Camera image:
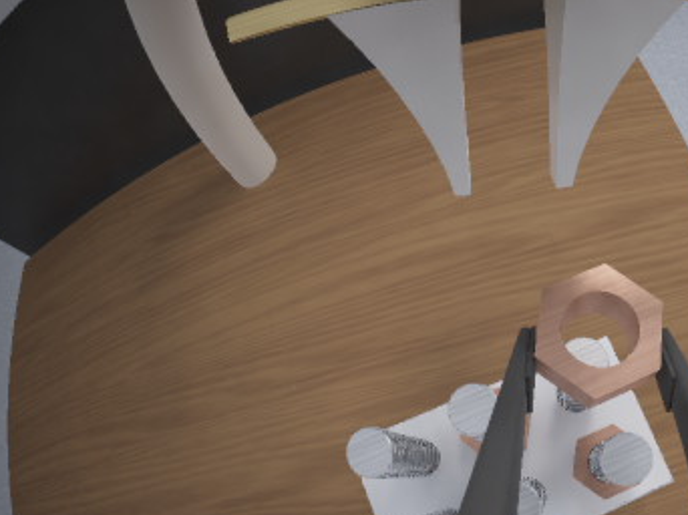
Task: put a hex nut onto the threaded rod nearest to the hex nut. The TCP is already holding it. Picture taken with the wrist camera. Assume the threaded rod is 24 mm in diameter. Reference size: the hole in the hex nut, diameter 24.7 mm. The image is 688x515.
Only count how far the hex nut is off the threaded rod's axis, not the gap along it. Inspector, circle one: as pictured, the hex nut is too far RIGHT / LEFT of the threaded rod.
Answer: Right

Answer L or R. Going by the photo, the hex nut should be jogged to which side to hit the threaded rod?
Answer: L

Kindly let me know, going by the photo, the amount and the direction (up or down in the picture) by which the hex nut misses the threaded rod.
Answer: Down, 4.1 mm

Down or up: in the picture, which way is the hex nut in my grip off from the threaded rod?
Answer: down

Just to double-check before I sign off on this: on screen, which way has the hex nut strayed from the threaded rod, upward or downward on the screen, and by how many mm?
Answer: Downward, 4.1 mm
